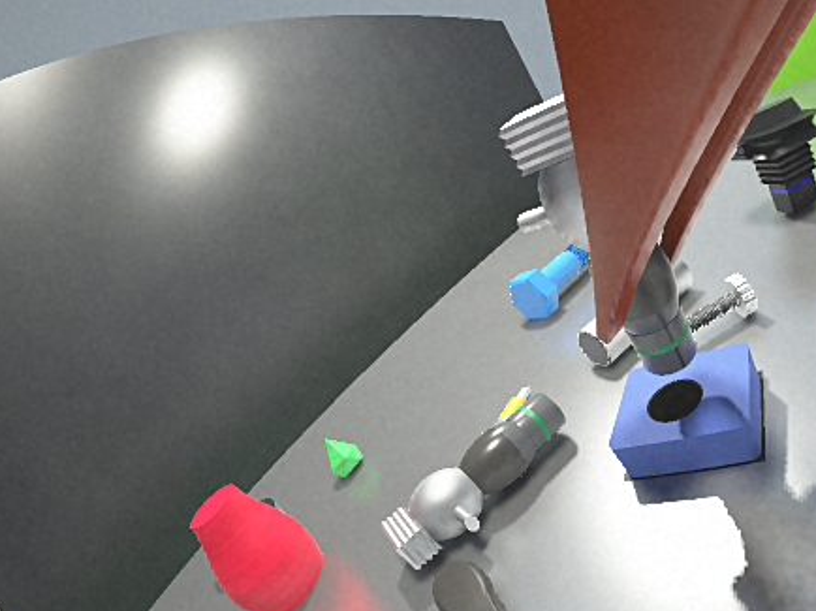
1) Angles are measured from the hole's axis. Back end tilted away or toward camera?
toward
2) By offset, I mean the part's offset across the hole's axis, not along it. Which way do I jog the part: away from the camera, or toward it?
toward
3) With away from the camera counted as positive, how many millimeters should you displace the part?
-2.0 mm
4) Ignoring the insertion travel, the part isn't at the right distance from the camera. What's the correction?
Bring it closer to the camera.
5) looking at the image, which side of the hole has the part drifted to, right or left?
right
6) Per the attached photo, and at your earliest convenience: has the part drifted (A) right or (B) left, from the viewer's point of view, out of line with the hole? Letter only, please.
A
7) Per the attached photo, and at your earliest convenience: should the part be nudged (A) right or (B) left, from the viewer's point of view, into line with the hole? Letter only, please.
B
